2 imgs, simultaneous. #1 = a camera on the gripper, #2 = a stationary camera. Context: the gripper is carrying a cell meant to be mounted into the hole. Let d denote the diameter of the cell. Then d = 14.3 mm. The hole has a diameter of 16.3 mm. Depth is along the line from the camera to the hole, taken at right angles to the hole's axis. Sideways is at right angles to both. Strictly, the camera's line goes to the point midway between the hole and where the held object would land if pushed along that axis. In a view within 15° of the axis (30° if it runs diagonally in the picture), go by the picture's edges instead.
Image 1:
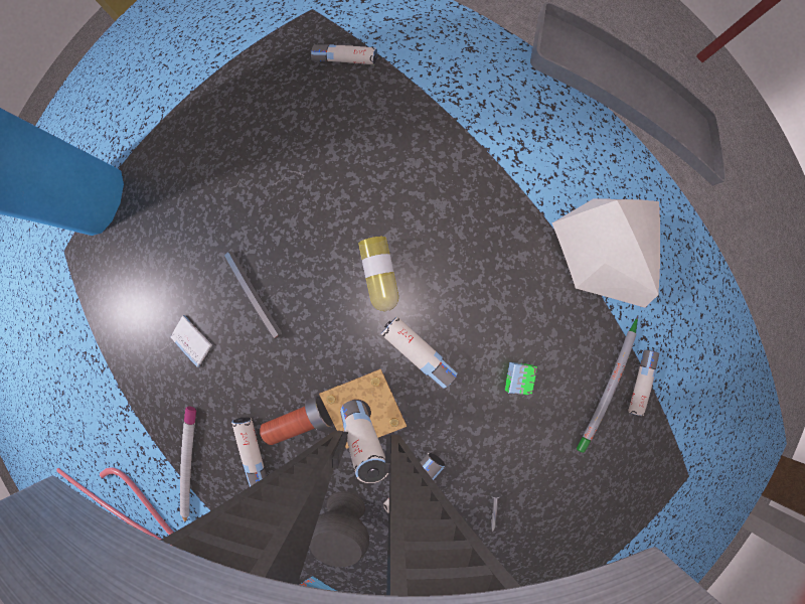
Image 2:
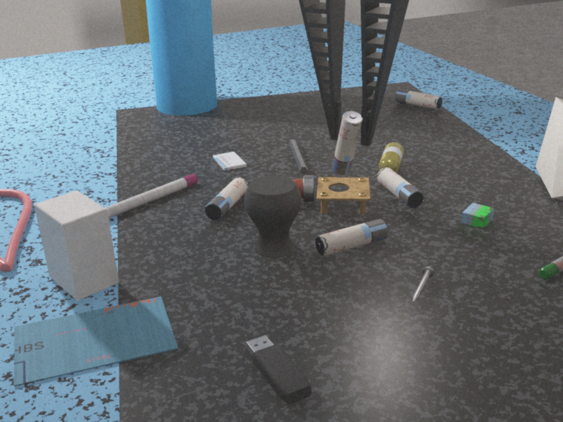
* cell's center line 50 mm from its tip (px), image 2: (352, 117)
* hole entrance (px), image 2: (339, 187)
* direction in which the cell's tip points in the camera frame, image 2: [-0.10, 0.69, 0.72]
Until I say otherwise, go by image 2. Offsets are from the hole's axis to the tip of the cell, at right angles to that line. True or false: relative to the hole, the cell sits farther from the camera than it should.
True
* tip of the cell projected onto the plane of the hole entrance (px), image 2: (341, 184)
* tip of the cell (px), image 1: (353, 411)
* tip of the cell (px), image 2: (341, 168)
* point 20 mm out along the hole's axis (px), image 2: (339, 163)
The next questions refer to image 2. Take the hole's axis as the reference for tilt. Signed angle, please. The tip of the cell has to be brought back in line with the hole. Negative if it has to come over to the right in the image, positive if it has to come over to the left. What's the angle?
-9°
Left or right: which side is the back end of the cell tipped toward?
Right
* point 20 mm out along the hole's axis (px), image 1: (353, 424)
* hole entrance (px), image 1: (357, 412)
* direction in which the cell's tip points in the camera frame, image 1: [-0.29, -0.21, 0.93]
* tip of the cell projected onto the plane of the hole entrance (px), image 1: (356, 403)
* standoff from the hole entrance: 13 mm
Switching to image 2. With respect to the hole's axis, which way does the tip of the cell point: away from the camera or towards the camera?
away
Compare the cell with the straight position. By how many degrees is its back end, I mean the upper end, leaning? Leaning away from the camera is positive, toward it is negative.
-19°
